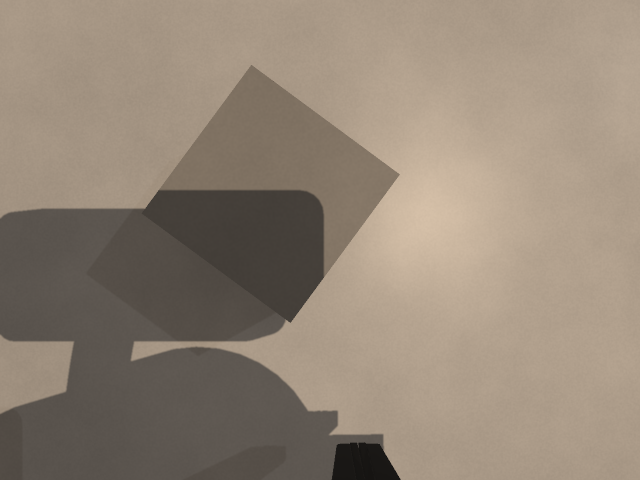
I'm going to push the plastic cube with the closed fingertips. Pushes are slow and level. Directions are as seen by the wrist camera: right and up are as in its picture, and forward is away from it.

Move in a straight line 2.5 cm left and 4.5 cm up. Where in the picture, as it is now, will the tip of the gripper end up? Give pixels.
(258, 275)

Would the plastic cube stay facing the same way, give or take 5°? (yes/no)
no
